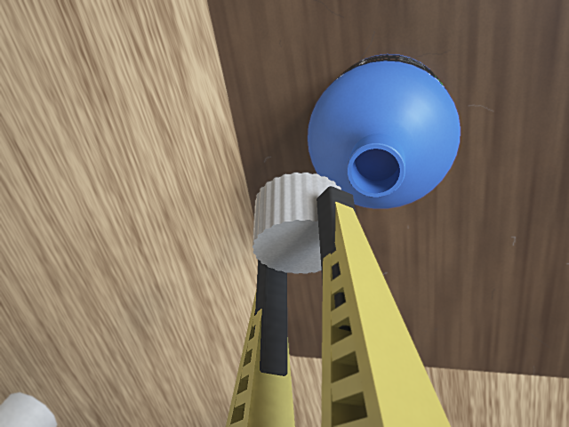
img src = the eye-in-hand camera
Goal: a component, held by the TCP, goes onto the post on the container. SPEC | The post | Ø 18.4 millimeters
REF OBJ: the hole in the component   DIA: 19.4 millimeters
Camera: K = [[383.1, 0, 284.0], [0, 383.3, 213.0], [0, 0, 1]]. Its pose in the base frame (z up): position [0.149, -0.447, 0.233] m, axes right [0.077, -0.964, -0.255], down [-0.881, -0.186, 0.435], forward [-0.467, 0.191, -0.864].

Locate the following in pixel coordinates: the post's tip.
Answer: [375, 171]
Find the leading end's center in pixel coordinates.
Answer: [300, 203]
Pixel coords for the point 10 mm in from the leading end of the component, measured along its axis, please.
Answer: [301, 233]
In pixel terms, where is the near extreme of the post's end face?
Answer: [385, 144]
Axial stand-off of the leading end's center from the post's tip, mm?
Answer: 24.8 mm
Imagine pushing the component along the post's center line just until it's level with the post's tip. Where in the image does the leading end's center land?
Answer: [316, 173]
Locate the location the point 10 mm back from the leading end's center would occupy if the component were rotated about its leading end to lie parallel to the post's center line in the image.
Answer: [291, 220]
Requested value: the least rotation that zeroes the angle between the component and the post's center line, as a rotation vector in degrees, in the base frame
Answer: [-16, 24, 0]
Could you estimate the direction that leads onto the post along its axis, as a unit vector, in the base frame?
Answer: [0.00, 0.00, -1.00]
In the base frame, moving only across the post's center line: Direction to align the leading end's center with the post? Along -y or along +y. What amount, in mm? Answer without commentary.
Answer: 18.8 mm -y
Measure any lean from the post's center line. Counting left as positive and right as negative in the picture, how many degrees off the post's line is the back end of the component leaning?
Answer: -19°
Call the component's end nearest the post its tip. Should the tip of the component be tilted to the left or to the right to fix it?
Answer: The tip should be tilted to the right.
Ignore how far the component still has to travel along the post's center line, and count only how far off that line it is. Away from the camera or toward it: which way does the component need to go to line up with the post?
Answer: toward
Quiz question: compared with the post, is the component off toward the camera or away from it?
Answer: Away from it
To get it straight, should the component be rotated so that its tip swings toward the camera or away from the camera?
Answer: Away from the camera
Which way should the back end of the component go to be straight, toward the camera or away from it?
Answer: Toward the camera, by 22°.
